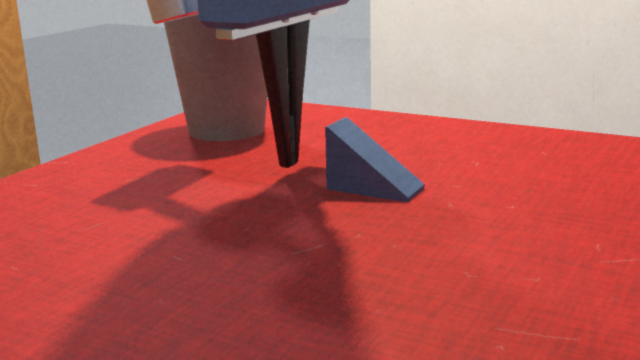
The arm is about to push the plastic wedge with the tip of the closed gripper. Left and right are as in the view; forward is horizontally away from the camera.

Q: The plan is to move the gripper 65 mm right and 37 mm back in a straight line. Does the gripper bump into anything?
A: Yes.
